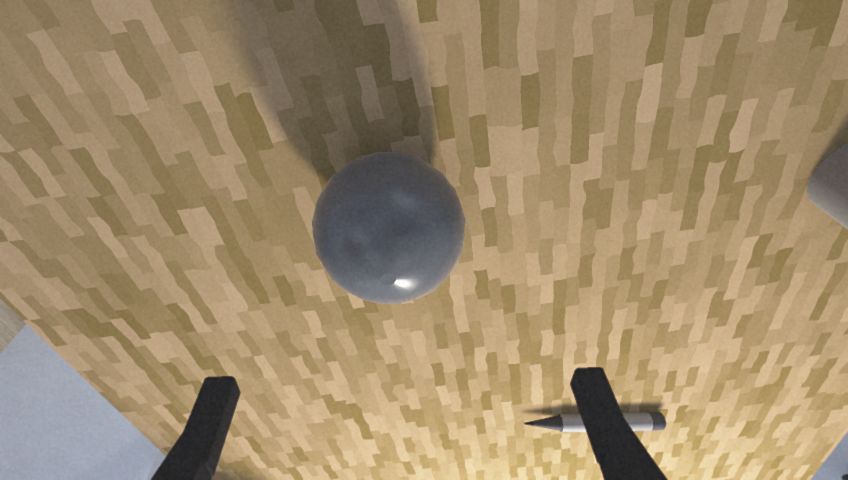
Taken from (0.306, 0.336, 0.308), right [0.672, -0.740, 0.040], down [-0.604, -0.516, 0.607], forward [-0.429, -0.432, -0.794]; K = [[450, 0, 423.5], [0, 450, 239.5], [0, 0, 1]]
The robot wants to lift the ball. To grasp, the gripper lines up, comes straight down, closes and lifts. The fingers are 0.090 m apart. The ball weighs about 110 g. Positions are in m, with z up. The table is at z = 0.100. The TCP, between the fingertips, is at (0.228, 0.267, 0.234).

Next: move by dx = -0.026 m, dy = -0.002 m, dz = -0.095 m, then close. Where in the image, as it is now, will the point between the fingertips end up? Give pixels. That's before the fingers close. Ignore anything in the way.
(372, 233)

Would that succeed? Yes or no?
Yes

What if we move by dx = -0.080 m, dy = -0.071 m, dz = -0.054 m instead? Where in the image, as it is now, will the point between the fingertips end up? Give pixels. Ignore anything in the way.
(409, 417)

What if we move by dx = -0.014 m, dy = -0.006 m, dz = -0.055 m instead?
(393, 281)

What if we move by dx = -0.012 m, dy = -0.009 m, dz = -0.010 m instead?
(403, 382)

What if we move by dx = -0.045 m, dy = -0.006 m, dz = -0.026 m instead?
(337, 382)
